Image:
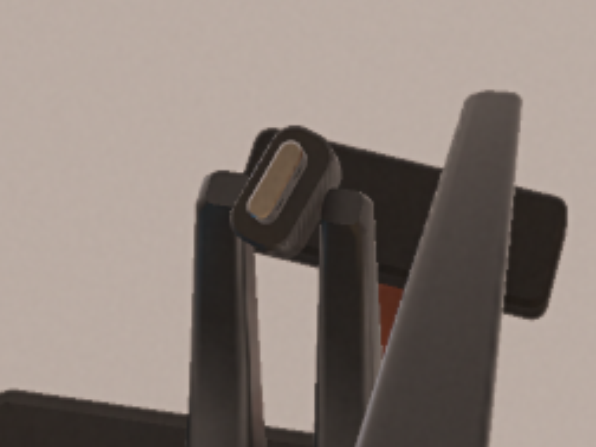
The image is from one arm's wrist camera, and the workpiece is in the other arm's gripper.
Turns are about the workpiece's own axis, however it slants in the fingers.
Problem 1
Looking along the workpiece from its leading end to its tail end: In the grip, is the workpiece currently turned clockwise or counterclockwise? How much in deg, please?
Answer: 18.0 degrees clockwise
